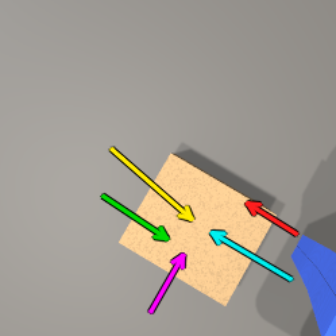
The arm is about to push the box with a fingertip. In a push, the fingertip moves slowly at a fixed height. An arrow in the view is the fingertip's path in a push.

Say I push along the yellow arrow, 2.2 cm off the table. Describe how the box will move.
It slides along with almost no turn.
